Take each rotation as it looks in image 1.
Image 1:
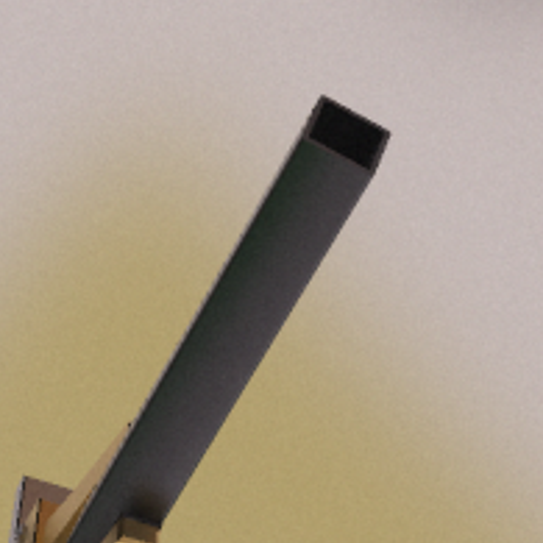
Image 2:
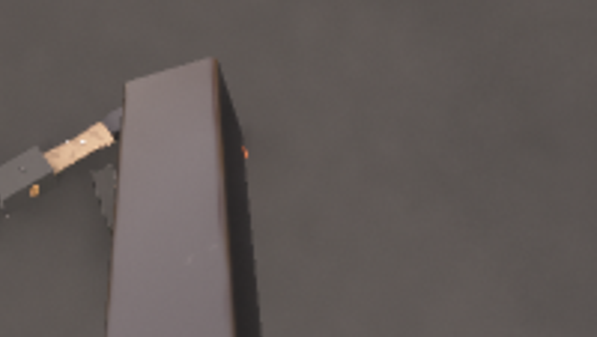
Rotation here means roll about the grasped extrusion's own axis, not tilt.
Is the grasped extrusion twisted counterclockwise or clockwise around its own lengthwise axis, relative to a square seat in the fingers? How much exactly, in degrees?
clockwise, 15°
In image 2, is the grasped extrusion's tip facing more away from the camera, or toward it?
away
